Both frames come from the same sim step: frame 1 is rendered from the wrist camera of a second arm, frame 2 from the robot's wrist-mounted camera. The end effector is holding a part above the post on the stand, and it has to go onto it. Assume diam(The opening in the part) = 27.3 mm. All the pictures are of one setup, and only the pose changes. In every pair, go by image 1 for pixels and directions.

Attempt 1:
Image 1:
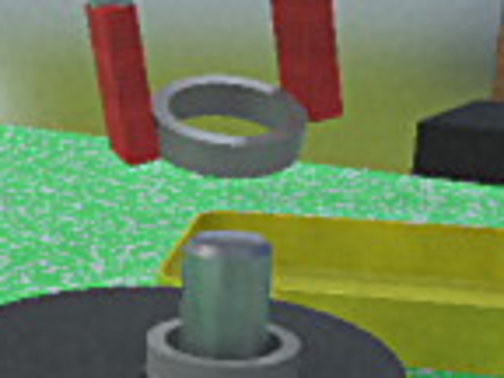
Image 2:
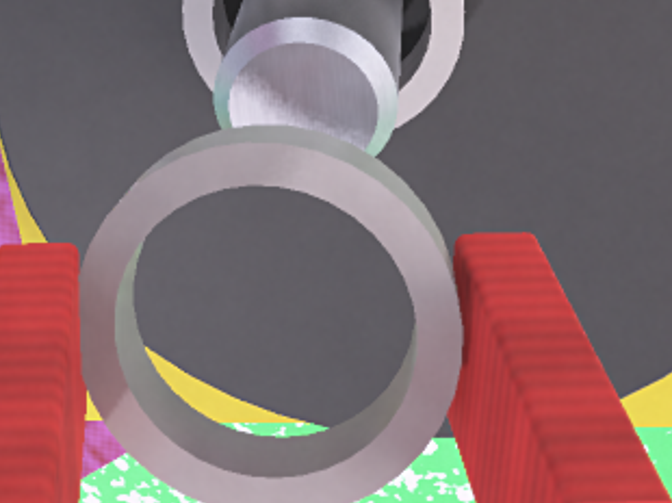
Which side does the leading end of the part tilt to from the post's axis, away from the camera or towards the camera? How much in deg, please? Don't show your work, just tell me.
16.2 deg away

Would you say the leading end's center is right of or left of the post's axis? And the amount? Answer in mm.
2.5 mm left

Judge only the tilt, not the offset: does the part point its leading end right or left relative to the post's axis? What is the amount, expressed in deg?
4.8 deg left

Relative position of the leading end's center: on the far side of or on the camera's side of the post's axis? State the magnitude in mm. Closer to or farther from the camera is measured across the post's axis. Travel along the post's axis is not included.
10.3 mm to the far side

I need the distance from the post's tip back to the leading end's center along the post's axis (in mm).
20.0

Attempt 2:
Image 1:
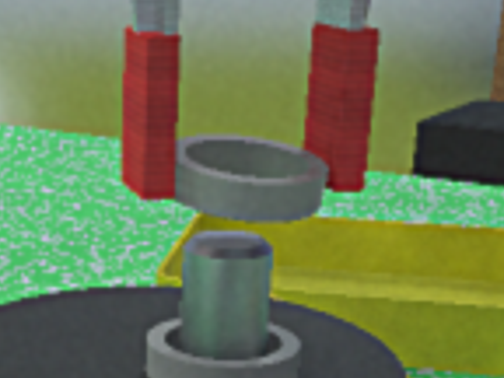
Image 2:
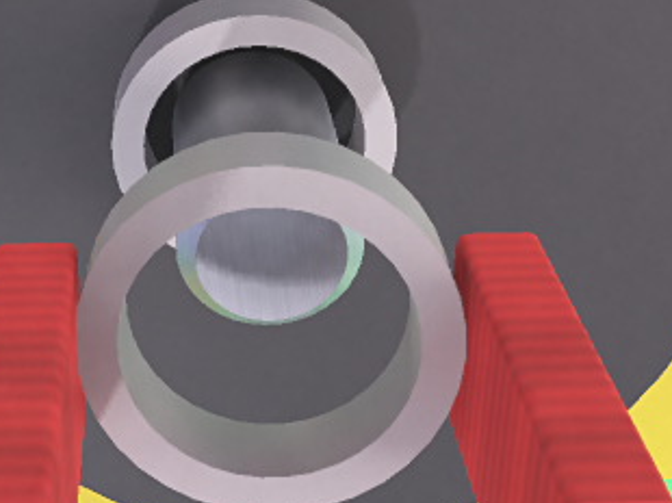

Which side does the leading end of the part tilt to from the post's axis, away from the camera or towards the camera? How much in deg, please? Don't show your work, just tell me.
5.2 deg away

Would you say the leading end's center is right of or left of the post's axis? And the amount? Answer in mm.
2.0 mm right

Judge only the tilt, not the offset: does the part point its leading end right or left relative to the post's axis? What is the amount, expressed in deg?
5.8 deg left

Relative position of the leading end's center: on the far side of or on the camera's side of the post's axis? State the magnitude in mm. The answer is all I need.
1.5 mm to the camera's side

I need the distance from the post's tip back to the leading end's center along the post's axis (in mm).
10.6

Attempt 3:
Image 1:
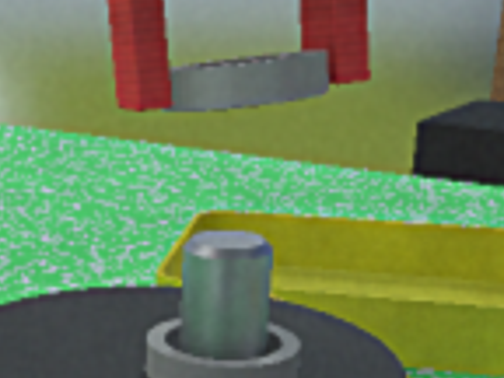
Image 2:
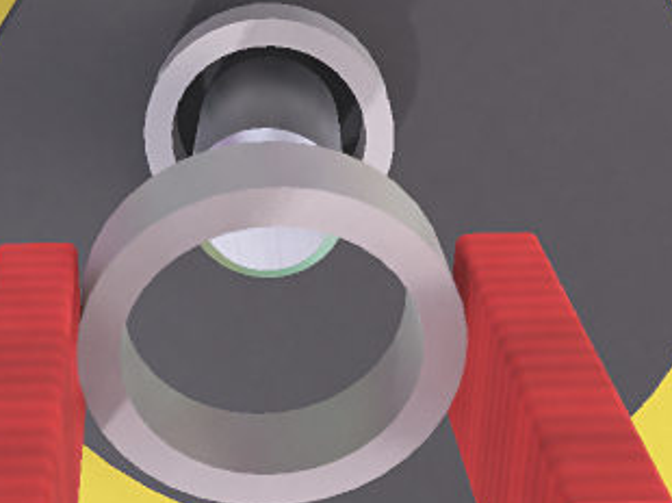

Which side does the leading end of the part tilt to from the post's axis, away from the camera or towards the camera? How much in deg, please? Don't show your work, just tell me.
4.5 deg towards

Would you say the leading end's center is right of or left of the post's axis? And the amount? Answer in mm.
1.4 mm right

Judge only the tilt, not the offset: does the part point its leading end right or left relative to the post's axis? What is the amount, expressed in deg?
7.4 deg right

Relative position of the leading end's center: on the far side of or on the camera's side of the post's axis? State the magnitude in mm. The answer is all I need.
4.9 mm to the camera's side

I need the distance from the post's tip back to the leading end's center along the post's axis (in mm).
31.6
